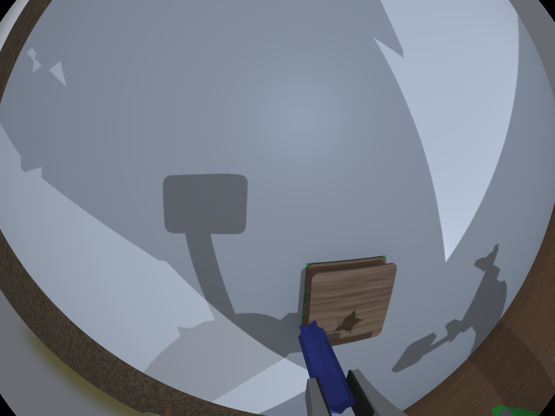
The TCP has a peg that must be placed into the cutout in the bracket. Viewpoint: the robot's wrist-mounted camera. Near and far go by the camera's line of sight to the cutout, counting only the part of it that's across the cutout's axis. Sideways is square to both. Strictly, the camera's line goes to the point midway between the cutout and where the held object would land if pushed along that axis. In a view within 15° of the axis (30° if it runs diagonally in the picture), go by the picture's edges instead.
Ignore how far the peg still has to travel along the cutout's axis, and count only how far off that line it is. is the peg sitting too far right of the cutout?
no
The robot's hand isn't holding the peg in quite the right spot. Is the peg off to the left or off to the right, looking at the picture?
It's off to the left.
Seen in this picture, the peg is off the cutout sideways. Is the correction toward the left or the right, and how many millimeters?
Toward the right, 25.9 mm
